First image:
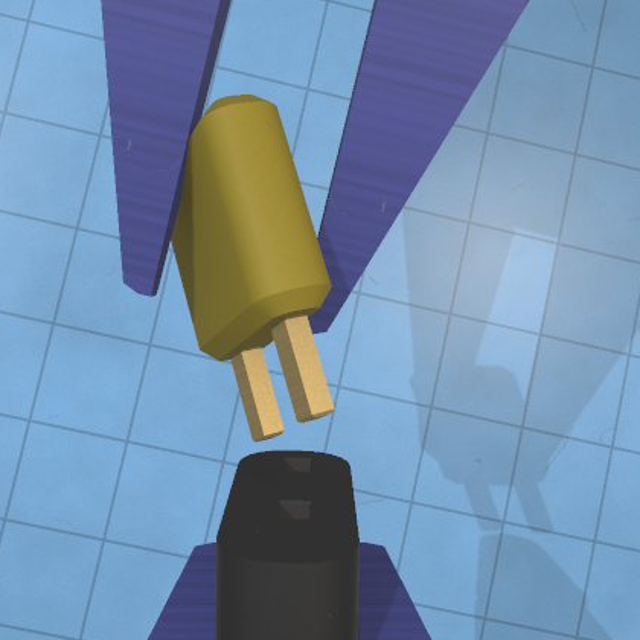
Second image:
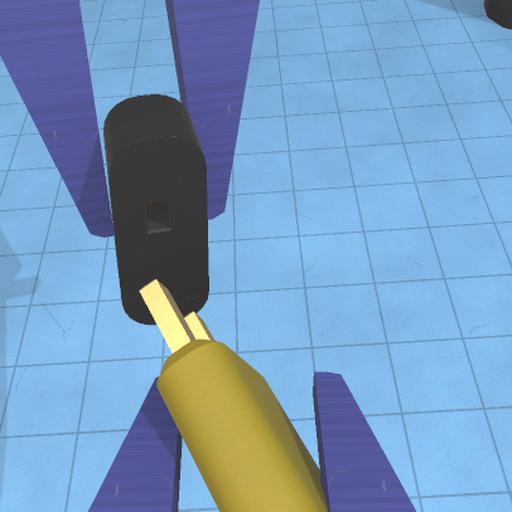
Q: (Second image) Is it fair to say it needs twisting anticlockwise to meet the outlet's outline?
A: No
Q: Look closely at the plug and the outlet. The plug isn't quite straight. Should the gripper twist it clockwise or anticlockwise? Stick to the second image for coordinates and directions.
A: clockwise
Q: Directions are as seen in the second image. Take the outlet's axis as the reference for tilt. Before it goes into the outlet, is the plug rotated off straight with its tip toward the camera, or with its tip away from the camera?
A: It's rotated with its tip toward the camera.
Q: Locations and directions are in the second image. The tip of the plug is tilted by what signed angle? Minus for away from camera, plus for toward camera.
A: +19°
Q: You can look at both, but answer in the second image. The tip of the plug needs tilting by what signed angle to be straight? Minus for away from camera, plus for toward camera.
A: -19°
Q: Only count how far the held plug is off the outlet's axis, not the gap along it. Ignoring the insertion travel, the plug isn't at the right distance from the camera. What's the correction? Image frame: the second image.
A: Bring it closer to the camera.
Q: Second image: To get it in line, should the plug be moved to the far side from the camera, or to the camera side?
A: To the camera side, 6.7 mm.
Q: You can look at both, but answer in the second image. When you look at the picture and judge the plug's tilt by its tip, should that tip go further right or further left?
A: The tip should go further right.
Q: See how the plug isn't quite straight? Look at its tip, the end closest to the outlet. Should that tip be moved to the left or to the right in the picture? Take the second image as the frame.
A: Right
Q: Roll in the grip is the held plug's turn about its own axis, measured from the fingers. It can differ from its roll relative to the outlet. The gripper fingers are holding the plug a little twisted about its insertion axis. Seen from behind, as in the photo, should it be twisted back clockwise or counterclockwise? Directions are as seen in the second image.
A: Clockwise
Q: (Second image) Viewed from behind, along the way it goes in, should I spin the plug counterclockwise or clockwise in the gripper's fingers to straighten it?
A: clockwise
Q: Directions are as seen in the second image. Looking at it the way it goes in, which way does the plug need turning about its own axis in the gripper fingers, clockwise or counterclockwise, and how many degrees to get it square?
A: 18° clockwise
